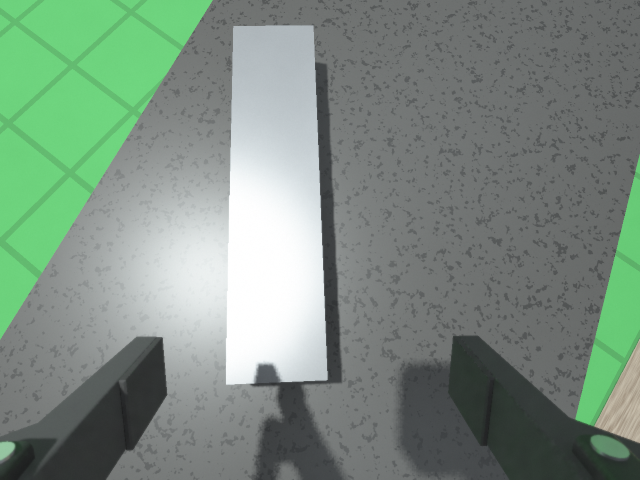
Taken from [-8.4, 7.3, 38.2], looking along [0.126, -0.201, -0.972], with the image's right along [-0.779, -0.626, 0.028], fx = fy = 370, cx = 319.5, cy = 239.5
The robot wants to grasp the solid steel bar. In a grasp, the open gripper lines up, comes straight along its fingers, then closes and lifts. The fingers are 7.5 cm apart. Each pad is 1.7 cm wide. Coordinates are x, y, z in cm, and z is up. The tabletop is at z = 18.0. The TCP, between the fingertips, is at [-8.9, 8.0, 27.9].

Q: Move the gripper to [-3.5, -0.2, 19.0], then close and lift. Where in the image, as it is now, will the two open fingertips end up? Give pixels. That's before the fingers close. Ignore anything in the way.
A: [258, 166] and [392, 168]

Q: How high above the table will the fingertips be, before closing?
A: 1.0 cm

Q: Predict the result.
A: A finger hits the solid steel bar on the way in.
